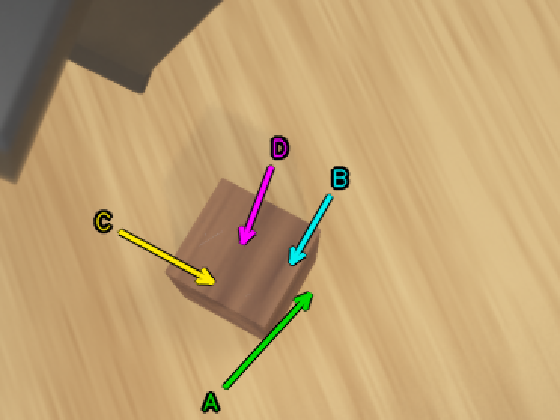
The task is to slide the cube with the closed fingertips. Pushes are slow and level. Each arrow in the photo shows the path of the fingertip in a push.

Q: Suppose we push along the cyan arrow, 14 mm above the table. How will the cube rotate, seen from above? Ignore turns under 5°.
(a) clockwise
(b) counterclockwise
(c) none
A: a
